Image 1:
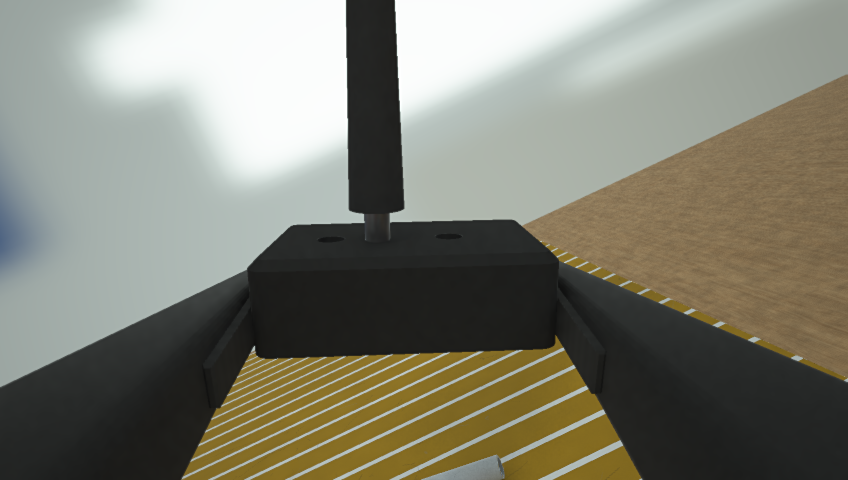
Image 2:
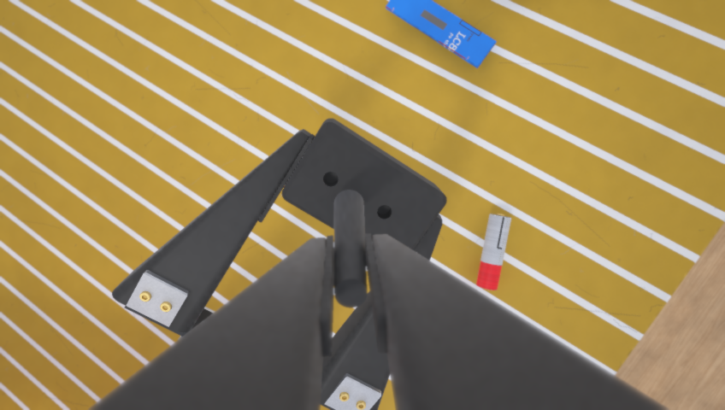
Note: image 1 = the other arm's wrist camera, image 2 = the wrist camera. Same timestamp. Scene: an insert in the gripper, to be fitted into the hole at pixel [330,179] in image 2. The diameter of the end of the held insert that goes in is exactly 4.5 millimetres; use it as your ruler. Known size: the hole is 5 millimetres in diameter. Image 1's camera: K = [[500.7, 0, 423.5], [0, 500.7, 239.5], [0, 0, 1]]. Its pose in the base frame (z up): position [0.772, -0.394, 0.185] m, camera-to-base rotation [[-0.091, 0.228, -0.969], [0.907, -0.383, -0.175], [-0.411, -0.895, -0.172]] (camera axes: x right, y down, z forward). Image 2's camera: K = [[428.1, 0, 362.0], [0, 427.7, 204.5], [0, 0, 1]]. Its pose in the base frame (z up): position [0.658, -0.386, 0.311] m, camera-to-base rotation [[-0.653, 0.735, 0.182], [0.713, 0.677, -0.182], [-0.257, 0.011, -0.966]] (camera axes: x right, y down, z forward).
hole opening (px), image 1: (330, 239)
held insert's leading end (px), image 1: (377, 239)
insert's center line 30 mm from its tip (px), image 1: (372, 61)
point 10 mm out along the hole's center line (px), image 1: (327, 184)
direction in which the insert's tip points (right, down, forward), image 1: [0.01, 0.97, 0.26]
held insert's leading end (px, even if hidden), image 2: (348, 198)
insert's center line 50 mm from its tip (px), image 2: (350, 264)
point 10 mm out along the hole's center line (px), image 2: (330, 186)
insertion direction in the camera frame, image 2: [-0.05, -0.28, 0.96]
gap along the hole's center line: 0.2 mm
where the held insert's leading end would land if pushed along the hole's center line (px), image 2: (348, 198)
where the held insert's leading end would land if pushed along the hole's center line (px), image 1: (377, 240)

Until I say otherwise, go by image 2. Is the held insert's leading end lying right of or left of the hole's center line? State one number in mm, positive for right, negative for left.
5.9

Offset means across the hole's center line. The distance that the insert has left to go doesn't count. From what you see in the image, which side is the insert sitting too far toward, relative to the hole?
The right

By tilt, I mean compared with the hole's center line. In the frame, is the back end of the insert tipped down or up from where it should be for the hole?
down

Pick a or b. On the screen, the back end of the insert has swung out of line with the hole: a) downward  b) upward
a

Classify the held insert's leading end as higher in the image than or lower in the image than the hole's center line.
lower

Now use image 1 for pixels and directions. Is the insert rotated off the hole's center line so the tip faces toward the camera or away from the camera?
away

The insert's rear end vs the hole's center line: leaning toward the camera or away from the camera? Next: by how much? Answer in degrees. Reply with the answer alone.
toward, 2°
